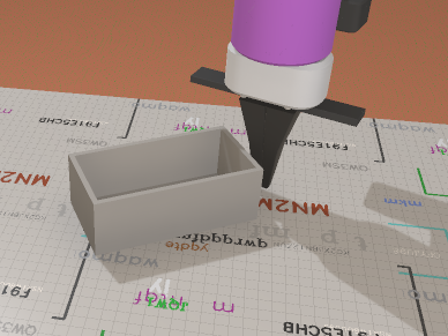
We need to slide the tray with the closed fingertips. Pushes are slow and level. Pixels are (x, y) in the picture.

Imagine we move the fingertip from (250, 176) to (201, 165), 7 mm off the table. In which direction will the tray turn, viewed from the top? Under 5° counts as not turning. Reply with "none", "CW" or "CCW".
CCW

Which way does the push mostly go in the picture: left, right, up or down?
left
